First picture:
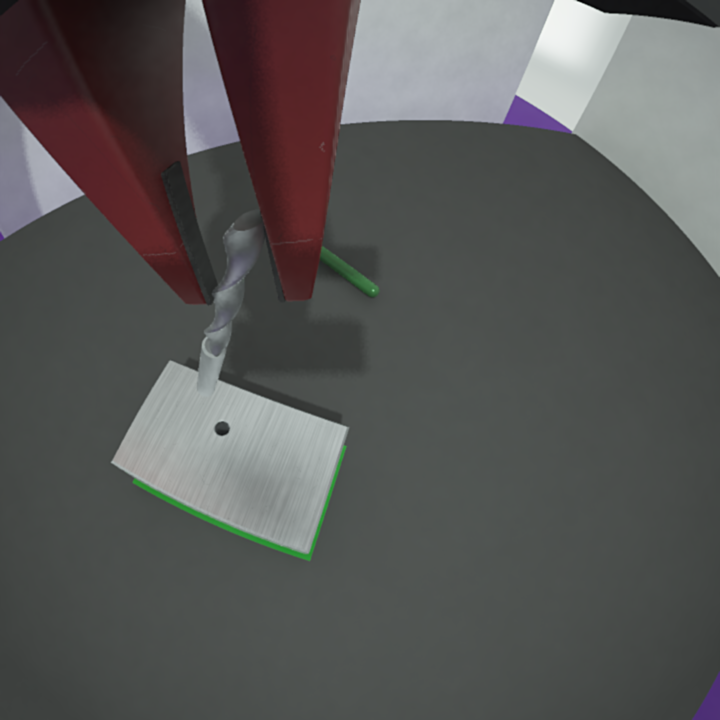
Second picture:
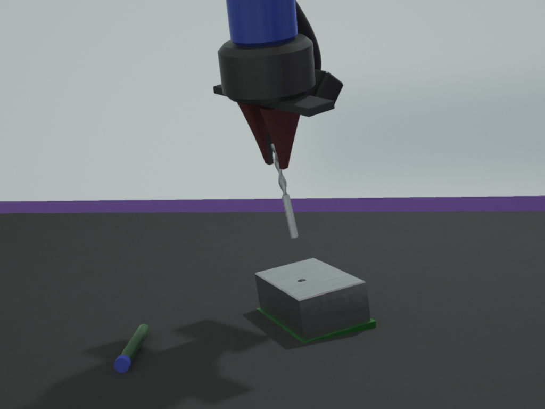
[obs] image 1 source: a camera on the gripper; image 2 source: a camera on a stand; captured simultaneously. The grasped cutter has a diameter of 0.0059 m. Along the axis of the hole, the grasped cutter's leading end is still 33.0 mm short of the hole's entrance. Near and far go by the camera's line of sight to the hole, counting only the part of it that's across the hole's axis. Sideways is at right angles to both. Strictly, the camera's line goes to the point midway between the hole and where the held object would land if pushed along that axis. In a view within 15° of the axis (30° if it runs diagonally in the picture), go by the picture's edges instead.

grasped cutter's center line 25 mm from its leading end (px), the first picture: (211, 358)
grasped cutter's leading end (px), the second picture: (294, 238)
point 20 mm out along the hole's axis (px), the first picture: (212, 406)
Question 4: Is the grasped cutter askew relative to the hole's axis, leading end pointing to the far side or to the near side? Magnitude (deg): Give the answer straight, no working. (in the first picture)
far side, 16.4°
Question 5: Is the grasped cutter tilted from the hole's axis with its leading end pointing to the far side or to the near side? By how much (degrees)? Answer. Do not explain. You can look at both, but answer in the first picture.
far side, 16.4°
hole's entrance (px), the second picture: (301, 280)
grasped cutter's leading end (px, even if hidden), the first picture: (205, 388)
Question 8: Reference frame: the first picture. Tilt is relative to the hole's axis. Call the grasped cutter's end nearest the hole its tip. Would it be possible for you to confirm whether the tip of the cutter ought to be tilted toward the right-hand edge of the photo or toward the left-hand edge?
It ought to be tilted toward the right-hand edge.
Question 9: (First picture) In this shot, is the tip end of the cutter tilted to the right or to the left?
It's tilted to the left.
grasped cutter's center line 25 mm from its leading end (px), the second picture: (287, 205)
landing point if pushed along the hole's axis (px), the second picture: (300, 280)
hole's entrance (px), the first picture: (221, 428)
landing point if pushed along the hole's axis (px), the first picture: (223, 427)
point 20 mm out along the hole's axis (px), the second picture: (298, 254)
